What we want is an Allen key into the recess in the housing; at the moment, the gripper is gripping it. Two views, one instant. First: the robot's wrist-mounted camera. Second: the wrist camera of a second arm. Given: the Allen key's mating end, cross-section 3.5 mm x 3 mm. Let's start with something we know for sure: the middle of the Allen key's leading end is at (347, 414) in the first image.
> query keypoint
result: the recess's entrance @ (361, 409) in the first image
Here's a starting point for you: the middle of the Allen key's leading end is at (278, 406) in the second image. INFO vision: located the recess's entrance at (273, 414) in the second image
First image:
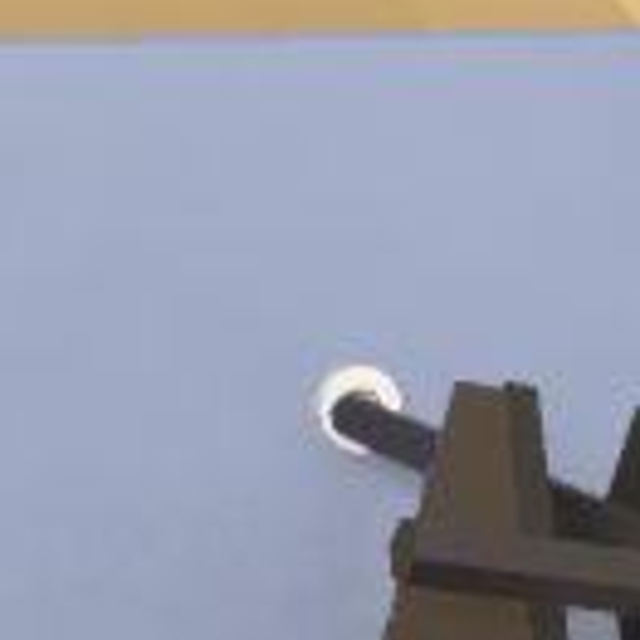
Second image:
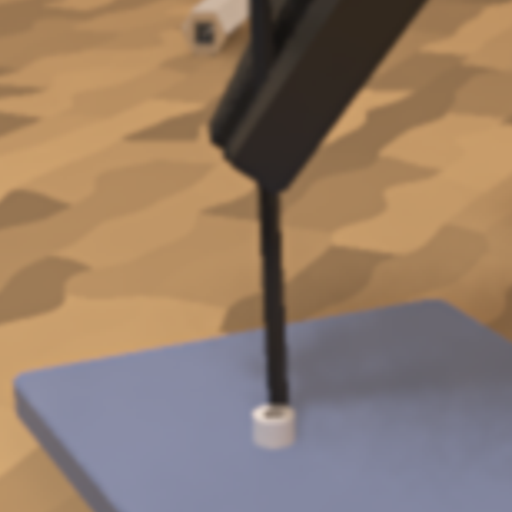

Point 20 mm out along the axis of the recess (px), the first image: (396, 438)
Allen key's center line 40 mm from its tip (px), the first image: (578, 518)
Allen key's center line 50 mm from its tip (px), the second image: (261, 48)
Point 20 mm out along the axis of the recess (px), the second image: (273, 286)
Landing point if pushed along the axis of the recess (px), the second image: (278, 417)
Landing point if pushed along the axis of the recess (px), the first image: (344, 411)

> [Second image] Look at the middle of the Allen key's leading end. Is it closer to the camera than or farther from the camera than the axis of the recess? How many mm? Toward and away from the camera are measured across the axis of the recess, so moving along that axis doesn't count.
Closer, 1.2 mm

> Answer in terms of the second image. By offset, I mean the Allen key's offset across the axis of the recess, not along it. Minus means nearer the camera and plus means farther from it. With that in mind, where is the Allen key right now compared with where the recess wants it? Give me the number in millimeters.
-1.2 mm

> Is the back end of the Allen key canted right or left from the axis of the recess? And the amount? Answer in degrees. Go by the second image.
Left, 3 degrees

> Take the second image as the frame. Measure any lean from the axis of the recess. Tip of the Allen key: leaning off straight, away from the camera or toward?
Toward

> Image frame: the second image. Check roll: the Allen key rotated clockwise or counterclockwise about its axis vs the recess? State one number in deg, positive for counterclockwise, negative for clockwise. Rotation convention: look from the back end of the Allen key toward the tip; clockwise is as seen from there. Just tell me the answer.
-12
